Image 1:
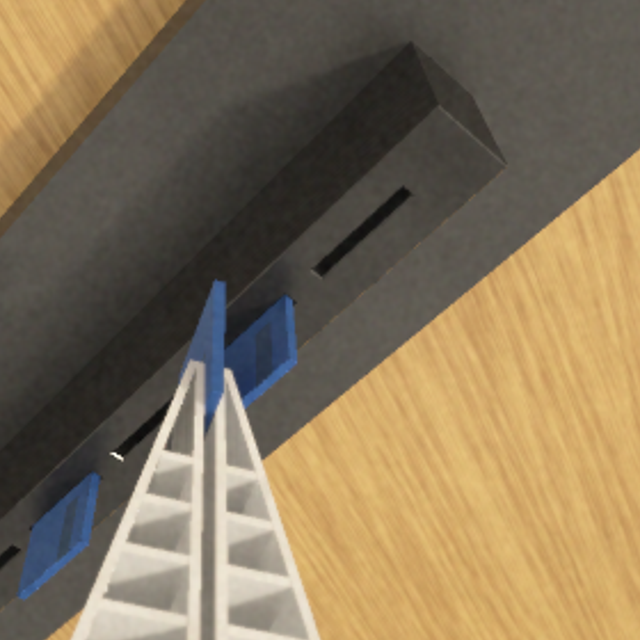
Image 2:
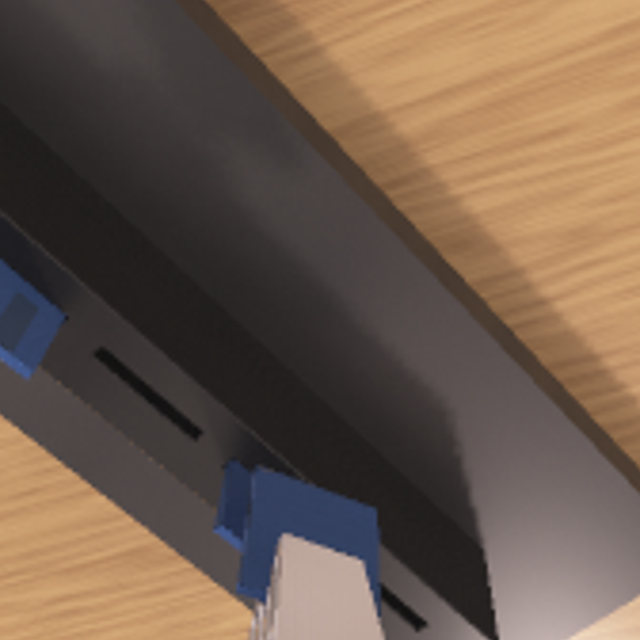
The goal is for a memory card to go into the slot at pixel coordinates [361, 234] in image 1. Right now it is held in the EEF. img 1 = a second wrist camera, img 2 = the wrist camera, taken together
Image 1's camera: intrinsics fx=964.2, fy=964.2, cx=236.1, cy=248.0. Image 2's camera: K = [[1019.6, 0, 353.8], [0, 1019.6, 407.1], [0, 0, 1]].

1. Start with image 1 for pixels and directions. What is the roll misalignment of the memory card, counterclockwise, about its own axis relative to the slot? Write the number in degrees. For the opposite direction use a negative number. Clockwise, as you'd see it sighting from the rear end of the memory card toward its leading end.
23
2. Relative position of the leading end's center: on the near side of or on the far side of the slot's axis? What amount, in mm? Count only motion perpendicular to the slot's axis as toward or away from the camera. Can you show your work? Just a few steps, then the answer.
Image 1: leading end at [201, 329], slot at [361, 234]
Image 2: leading end at [315, 491], slot at [384, 595]
Let g be the gap along the axis, d the offset away from image 1's camera, and s the offset to the right in image 1
s ≈ -31.9 mm
In image 1 it looks 12.0 mm out along the axis: 0.53 g + 0.84 d + 0.14 s = 12.0
In image 2 it looks -19.1 mm out along the axis: 0.67 g - 0.06 d + 0.74 s = -19.1
Solving: g = 8.0 mm, d = 14.5 mm
Final answer: Far side, 14.5 mm
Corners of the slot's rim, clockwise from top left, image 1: [312, 270], [402, 187], [412, 195], [321, 278]
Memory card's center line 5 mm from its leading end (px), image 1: [200, 345]
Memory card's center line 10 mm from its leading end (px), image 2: [314, 525]
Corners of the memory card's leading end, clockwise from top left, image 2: [257, 464], [377, 508], [372, 516], [253, 473]
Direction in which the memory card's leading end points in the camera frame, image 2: [0.00, -0.53, 0.85]
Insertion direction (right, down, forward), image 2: [0.01, -0.53, 0.85]
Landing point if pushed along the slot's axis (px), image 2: [317, 466]
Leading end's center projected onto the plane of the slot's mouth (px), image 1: [202, 306]
